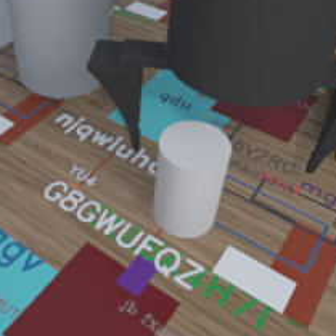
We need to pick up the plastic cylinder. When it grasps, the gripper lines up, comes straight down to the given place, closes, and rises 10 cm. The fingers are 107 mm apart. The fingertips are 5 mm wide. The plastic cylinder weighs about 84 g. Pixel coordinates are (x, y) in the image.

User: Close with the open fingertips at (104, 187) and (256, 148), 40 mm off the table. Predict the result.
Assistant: It's held firmly, and lifts cleanly.
